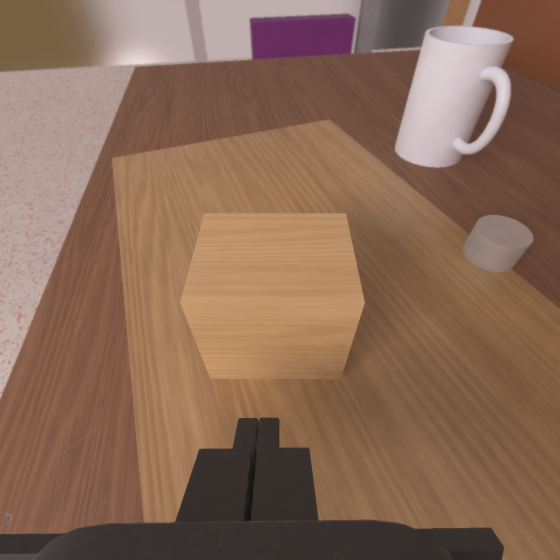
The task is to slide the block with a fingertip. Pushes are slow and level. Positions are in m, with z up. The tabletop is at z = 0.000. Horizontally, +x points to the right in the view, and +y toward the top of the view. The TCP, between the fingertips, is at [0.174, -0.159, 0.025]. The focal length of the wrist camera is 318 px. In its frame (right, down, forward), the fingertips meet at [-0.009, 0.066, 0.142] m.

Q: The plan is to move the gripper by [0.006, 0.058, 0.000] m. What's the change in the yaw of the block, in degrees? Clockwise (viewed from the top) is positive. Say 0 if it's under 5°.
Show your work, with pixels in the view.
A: The push goes from [258, 427] to [273, 319].
In the view, it goes mostly up.
The center of mass is at [275, 299]. Projected to the push's height, it's at [275, 311].
The push's line passes through the center of mass.
Pushing up, through the center of mass, slides it with almost no turn.
Answer: 0
